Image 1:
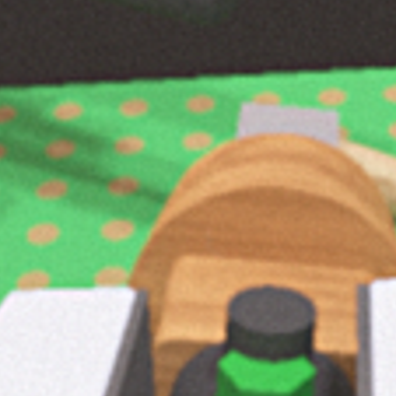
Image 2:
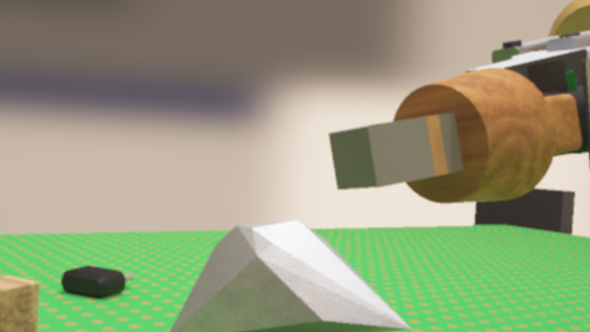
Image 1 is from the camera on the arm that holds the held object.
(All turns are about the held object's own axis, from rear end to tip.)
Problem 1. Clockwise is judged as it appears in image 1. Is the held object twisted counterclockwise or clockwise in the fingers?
Clockwise
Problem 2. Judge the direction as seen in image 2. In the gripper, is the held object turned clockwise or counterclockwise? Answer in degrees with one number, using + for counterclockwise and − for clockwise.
7.4
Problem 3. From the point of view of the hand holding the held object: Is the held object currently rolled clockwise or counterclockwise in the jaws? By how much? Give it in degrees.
Clockwise, 7.4°
